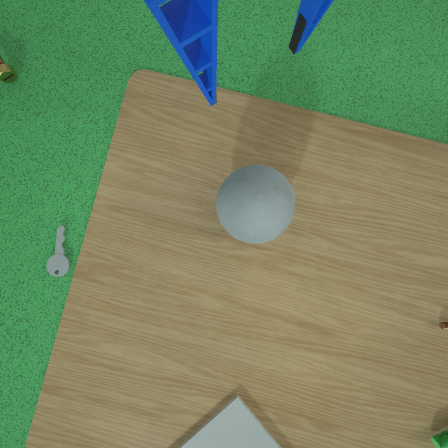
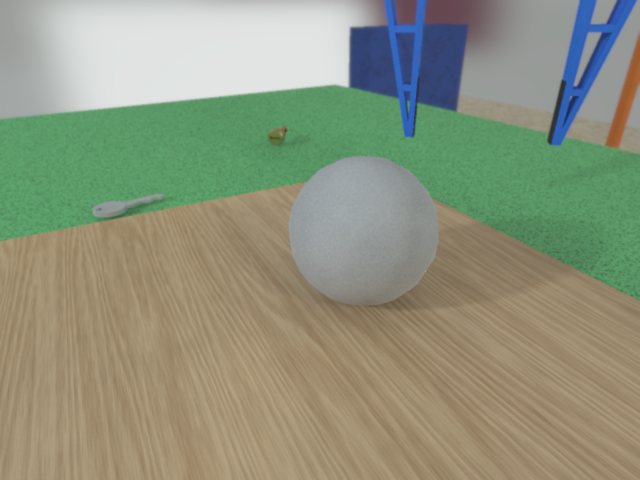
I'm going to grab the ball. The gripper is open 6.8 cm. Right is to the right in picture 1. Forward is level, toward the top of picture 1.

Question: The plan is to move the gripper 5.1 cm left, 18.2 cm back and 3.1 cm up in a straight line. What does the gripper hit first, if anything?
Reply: Nothing
